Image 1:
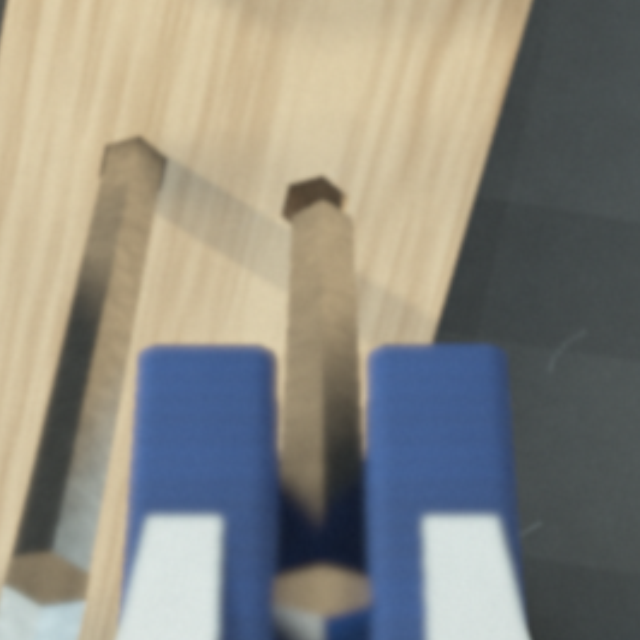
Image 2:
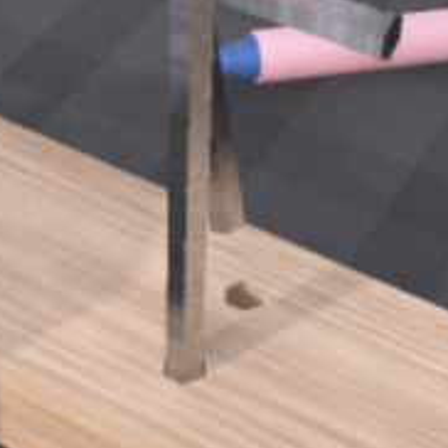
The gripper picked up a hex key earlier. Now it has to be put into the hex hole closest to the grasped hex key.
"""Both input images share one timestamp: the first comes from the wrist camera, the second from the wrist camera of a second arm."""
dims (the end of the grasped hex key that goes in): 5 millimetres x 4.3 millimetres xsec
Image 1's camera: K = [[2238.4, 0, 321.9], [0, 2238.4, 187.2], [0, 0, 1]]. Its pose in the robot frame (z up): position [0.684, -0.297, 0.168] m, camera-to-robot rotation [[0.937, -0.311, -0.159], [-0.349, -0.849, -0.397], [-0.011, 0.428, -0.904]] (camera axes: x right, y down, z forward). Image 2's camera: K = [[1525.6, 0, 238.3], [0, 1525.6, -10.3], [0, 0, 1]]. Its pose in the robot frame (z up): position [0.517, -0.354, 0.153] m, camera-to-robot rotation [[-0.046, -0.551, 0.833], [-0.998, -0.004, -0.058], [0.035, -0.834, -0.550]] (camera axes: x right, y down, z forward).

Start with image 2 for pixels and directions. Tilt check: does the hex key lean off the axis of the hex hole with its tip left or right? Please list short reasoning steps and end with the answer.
Tip at [226, 224]
10 mm back along its center line: [215, 158]
If it were straight, that would be at [228, 161]
The difference has a component of 13.0 px left
At about 8.35 px/mm, that's 13.0 / 8.35 = 1.6 mm
Its back end leans asin(1.6 / 10) = 9° that way, so its tip points right
=> Right
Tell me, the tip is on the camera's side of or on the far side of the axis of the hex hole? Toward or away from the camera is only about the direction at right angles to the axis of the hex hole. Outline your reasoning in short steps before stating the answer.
Image 2: tip at [226, 224], hex hole at [244, 295]
Image 1: tip at [322, 232], hex hole at [314, 206]
Let g be the gap along the axis, d the offset away from image 2's camera, and s the offset to the right in image 2
s ≈ -2.7 mm
In image 2 it looks 8.5 mm out along the axis: 0.71 g + 0.7 d + 0.01 s = 8.5
In image 1 it looks 0.6 mm across the axis (right is positive): 0.95 d + 0.31 s = 0.6
Solving: g = 10.5 mm, d = 1.5 mm
=> Far side
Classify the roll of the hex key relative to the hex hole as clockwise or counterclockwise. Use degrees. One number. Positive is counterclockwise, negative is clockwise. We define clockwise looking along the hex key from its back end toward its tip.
13
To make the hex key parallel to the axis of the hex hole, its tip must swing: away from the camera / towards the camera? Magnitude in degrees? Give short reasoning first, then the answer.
Tip at [226, 224]
10 mm back along its center line: [215, 158]
If it were straight, that would be at [228, 161]
The difference has a component of 3.0 px away from the camera
At about 5.37 px/mm, that's 3.0 / 5.37 = 0.6 mm
Its back end leans asin(0.6 / 10) = 3° that way, so its tip points towards the camera
=> Away, 3 deg
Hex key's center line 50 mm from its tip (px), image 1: [322, 524]
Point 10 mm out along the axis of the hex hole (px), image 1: [312, 266]
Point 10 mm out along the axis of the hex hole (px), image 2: [247, 236]
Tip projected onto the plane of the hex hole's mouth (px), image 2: [223, 286]
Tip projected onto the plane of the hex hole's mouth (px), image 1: [323, 170]
